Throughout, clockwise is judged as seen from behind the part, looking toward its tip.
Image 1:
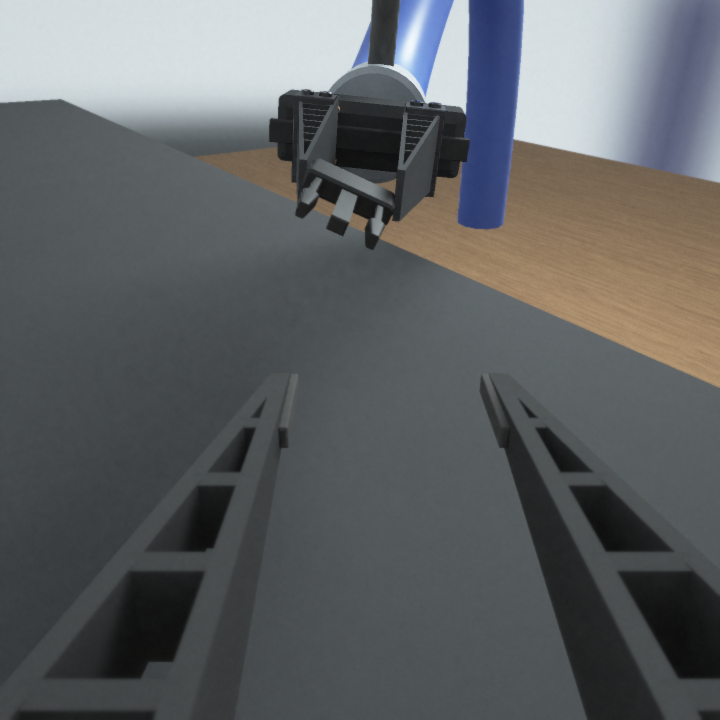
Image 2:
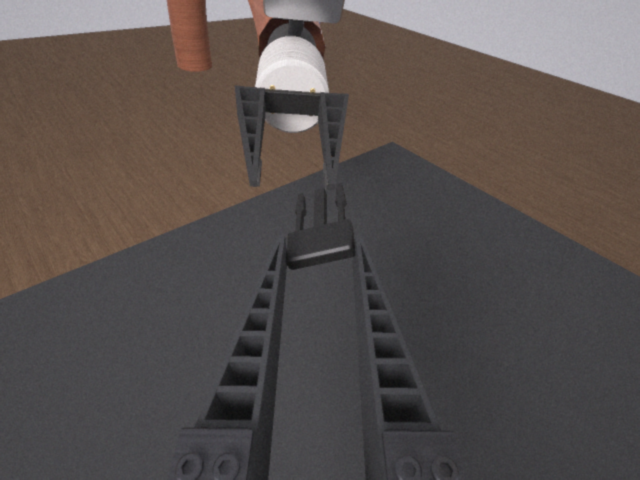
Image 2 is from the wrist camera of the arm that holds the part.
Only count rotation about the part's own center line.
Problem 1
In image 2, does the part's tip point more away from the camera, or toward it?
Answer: away

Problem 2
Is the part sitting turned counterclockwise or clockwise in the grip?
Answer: counterclockwise
